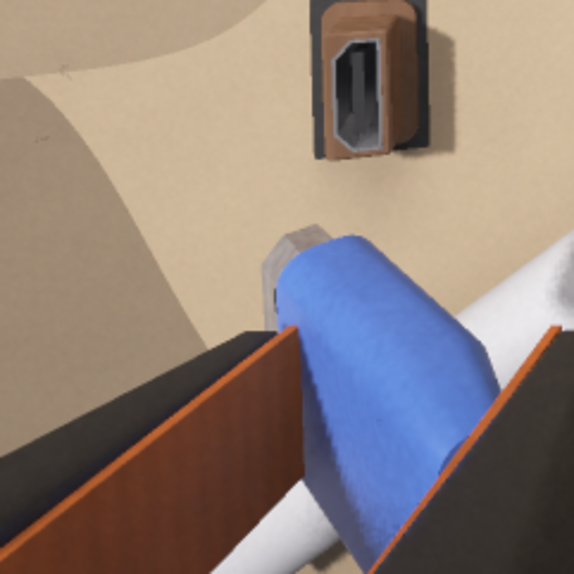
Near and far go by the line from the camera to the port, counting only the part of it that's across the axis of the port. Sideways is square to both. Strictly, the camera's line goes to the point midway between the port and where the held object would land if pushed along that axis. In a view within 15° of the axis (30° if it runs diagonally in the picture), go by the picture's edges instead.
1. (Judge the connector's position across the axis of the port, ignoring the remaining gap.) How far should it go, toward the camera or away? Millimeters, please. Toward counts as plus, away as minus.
+6.3 mm
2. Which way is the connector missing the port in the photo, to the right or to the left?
It's missing it to the right.
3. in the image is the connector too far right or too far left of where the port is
too far right
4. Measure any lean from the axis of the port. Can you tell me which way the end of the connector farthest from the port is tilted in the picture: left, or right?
Right
